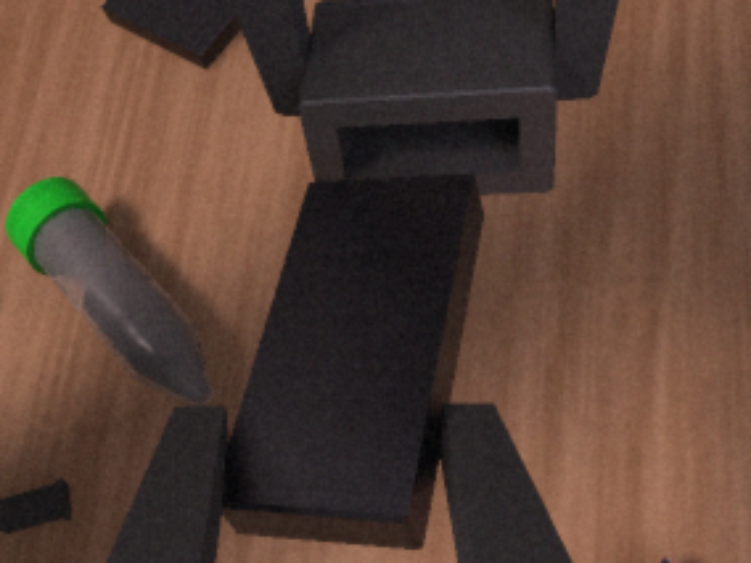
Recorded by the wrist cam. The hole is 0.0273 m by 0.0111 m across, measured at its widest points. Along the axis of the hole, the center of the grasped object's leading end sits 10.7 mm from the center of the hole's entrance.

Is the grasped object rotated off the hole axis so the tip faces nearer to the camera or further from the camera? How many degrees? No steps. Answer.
1° nearer
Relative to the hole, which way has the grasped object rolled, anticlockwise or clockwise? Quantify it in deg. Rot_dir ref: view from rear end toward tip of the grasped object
8° anticlockwise
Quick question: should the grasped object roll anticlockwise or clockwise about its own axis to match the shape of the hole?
Clockwise
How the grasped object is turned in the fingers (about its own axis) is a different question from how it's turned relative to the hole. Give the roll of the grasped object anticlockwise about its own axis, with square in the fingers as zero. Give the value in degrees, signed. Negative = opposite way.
16
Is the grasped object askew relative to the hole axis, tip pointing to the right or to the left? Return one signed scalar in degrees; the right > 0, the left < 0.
7
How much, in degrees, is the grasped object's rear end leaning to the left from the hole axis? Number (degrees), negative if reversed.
7
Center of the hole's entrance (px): (428, 150)
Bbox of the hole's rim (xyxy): [335, 117, 519, 179]
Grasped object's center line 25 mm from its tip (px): (362, 332)
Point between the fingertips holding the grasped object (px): (333, 425)
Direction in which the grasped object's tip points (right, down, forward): [0.23, -0.83, 0.51]
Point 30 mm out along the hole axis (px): (418, 306)
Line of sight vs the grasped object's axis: 48°
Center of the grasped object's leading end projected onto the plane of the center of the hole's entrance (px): (400, 143)
